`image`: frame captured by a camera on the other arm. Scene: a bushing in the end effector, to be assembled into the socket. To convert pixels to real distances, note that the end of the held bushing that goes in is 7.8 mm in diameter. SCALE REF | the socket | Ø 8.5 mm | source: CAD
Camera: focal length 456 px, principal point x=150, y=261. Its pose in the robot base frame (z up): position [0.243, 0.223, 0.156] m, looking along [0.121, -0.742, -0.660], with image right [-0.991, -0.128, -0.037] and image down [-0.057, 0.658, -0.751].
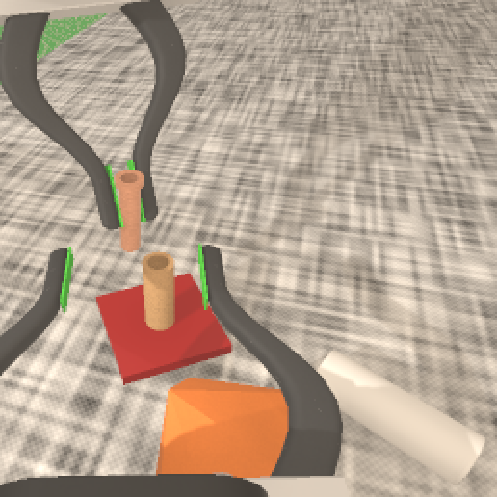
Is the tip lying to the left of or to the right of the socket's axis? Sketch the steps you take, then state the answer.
Tip at x=130, y=245, socket at x=158, y=262
Gap along the axis ≈ 3.9 mm
Pushed straight in, it lands at x=131, y=252
Its miss has a component of 26.4 px to the left
Scale that way ≈ 2.53 px/mm
Offset = 26.4 / 2.53 = 10.4 mm
Answer: left

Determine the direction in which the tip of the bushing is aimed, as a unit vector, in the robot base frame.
[0.07, -0.07, -0.99]

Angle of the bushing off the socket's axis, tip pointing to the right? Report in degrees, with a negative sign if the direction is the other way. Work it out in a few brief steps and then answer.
Tip at x=130, y=245
30 mm back along its center line: x=129, y=183
If it were straight, that would be at x=124, y=179
The difference has a component of 4.7 px to the right
At about 2.86 px/mm, that's 4.7 / 2.86 = 1.6 mm
Its tail end leans asin(1.6 / 30) = 3° that way, so its tip points to the left
Answer: -3

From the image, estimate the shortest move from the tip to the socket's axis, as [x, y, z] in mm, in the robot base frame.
[-11.5, 4.8, 0.0]

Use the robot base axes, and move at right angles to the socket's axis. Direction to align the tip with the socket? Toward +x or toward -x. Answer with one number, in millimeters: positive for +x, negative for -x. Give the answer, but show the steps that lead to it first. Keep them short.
Move to the right ≈ 10.4 mm, along [-0.98, -0.18, 0.00]
Move away from the viewer ≈ -6.7 mm, along [0.18, -0.98, 0.00]
x: 10.4 × -0.98 + -6.7 × 0.18 = -11.4 mm
Answer: -11.4

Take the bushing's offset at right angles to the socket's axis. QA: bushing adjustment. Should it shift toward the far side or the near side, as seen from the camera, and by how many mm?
Near side, 6.7 mm

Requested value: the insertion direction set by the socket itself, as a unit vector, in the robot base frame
[0.00, 0.00, -1.00]

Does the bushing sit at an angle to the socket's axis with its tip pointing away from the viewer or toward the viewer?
away

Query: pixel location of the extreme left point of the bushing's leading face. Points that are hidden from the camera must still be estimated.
x=120, y=245

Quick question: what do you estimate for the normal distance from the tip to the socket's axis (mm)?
12.4
